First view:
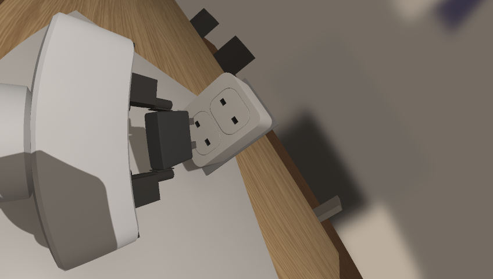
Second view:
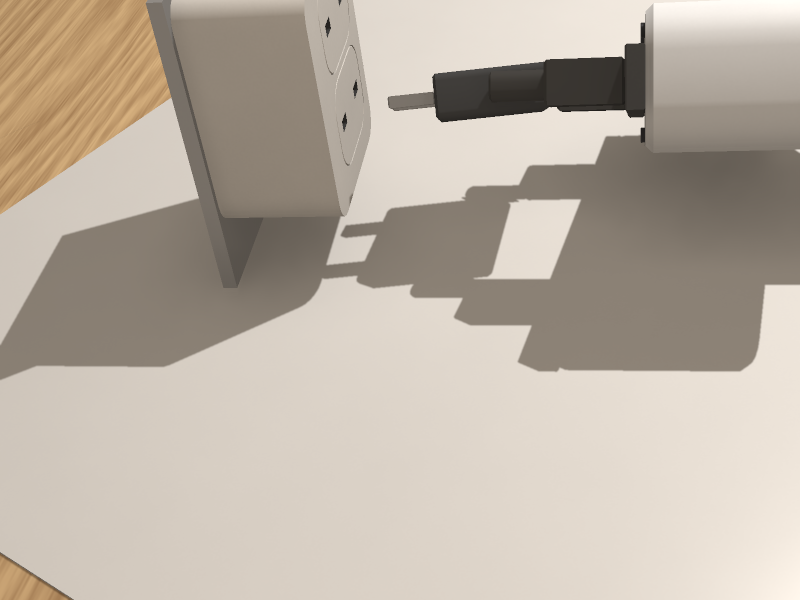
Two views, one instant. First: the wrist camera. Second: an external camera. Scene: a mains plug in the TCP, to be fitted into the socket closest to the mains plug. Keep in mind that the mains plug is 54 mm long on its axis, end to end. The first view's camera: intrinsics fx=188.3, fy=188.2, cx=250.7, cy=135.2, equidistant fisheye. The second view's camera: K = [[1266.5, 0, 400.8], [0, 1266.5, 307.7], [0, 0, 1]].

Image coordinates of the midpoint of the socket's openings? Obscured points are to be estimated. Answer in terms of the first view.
[202, 133]
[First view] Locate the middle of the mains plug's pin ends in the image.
[193, 132]
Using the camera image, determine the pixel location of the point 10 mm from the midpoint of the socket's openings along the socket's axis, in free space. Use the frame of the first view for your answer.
[196, 132]
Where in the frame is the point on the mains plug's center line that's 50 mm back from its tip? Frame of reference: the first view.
[157, 141]
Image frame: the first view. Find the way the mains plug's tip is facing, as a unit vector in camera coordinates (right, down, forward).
[0.26, -0.13, 0.96]
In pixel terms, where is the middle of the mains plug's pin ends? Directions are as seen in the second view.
[390, 104]
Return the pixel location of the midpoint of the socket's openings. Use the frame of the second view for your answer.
[350, 105]
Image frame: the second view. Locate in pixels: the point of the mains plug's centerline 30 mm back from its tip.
[476, 94]
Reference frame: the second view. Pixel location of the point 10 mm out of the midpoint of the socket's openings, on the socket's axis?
[378, 104]
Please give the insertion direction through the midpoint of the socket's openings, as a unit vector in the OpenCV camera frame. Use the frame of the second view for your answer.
[-0.98, 0.00, 0.19]
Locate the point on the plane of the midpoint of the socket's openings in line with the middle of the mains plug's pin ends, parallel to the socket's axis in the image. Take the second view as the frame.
[350, 105]
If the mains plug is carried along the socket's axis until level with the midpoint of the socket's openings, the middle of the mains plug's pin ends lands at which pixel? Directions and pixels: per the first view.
[202, 133]
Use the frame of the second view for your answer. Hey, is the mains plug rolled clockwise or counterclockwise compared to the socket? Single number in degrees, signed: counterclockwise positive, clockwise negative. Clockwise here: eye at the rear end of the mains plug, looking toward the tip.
-33
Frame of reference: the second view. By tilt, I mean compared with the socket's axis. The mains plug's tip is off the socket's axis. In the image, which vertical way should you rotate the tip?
Up
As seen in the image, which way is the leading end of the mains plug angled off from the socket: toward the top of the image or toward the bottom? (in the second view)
bottom
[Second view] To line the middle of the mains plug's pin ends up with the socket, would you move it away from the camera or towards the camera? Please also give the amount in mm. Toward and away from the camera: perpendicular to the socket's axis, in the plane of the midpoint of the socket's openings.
Towards, 0.1 mm
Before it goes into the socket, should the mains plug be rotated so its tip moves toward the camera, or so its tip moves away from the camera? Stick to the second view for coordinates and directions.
It should be rotated so its tip moves away from the camera.
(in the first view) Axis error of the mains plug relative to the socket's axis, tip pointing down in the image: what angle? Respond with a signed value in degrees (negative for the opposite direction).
-7
